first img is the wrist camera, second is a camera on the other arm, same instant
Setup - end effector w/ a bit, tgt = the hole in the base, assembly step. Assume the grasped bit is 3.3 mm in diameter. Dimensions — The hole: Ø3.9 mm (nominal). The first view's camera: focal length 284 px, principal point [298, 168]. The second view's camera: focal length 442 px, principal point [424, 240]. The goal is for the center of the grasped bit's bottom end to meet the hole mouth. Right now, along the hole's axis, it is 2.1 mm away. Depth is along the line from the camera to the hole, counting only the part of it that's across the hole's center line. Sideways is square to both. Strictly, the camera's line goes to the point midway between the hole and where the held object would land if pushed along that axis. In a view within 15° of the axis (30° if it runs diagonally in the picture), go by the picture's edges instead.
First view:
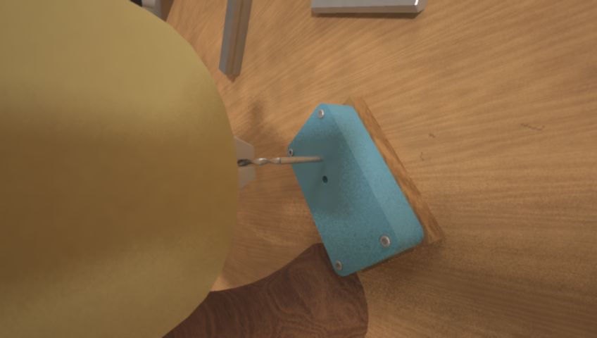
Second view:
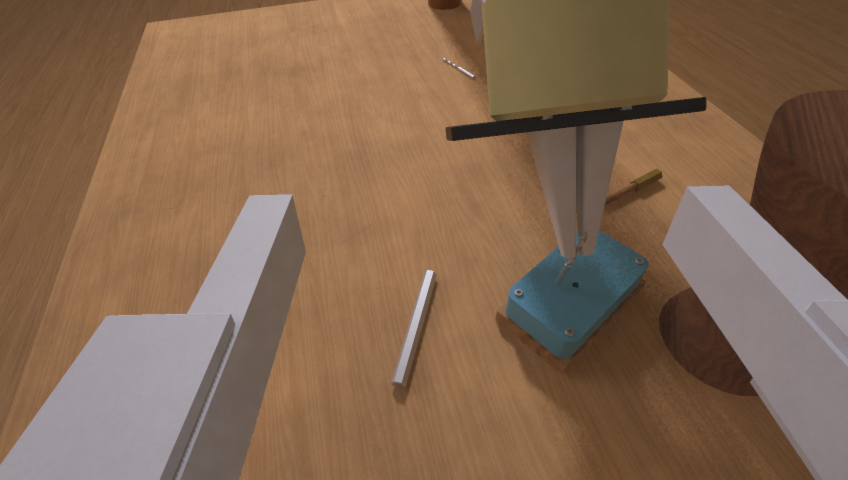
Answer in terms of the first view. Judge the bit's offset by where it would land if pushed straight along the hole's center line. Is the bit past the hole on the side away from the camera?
No
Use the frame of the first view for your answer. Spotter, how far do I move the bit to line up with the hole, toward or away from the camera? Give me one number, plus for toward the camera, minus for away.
-2 mm
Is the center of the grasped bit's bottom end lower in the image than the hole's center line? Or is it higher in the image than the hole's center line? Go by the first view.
Higher
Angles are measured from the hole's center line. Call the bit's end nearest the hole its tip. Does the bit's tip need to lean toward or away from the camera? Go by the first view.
It needs to lean away from the camera.
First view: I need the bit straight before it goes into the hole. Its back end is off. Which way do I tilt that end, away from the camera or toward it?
Toward the camera.
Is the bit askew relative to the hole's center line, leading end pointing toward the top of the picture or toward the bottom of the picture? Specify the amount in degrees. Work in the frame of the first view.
Down, 1 deg
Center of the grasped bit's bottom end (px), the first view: [322, 158]
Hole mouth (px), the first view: [324, 179]
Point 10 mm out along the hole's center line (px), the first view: [309, 181]
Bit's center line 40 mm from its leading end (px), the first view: [242, 162]
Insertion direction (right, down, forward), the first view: [0.81, -0.07, 0.58]
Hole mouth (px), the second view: [576, 284]
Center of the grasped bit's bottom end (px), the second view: [557, 283]
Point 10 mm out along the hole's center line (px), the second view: [580, 273]
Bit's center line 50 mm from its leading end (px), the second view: [584, 235]
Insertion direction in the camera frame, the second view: [0.03, 0.66, 0.75]
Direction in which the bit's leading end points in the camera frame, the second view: [0.01, 0.52, 0.86]
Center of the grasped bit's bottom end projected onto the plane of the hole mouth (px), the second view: [556, 285]
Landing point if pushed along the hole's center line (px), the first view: [325, 158]
